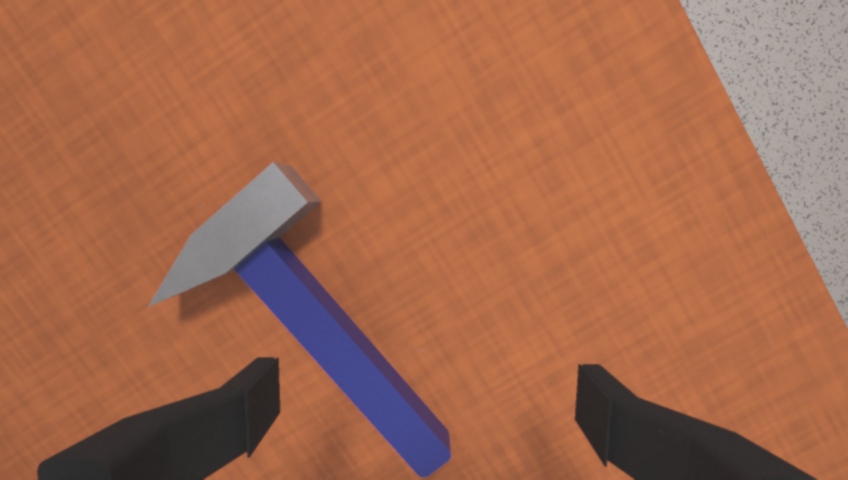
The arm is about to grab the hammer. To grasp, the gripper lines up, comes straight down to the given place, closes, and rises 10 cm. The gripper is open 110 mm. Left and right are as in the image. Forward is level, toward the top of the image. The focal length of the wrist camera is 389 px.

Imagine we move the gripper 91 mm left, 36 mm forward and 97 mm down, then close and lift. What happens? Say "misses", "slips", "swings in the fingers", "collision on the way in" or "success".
collision on the way in

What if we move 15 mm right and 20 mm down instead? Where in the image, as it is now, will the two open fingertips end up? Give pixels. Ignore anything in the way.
(332, 362) and (593, 368)

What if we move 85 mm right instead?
(507, 387) and (809, 393)

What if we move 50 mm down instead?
(318, 336) and (538, 340)

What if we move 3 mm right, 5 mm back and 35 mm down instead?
(316, 357) and (554, 362)

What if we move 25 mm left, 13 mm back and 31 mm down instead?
(253, 378) and (493, 383)

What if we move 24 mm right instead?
(344, 385) and (642, 392)

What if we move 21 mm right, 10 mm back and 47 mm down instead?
(359, 358) and (583, 363)

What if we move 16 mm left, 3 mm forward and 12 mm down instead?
(252, 363) and (525, 369)
